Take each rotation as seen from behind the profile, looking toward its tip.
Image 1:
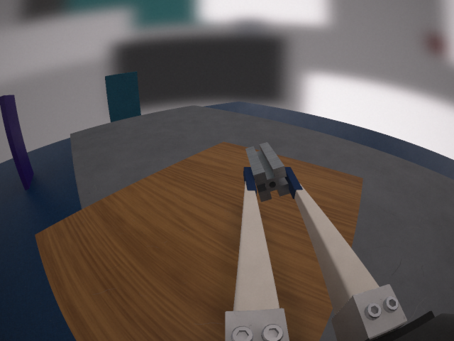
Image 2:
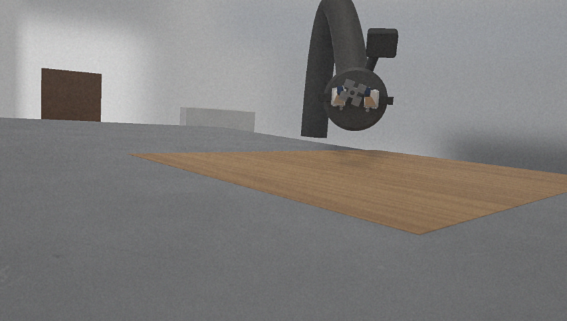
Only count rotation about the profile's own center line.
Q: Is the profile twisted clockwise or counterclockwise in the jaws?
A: counterclockwise
